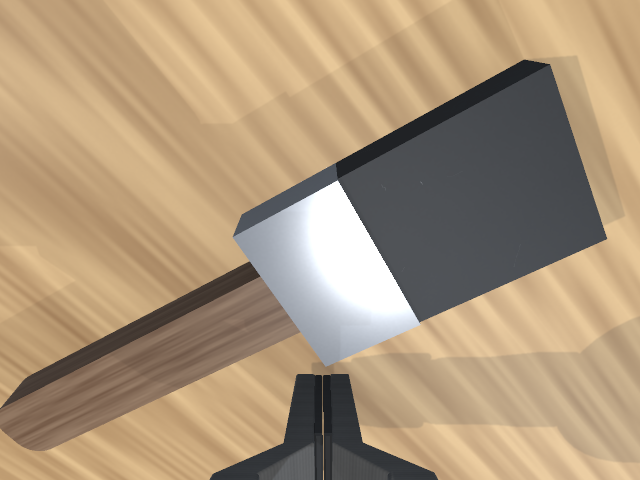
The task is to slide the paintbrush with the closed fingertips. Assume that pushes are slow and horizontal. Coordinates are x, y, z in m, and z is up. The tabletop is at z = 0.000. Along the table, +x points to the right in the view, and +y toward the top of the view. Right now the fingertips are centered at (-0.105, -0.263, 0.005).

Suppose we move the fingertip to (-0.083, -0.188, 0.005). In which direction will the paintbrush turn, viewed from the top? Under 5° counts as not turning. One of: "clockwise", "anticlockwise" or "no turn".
anticlockwise

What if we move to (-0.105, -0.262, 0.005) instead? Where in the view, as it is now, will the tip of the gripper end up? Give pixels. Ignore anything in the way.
(322, 400)

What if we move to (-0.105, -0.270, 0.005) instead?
(322, 422)
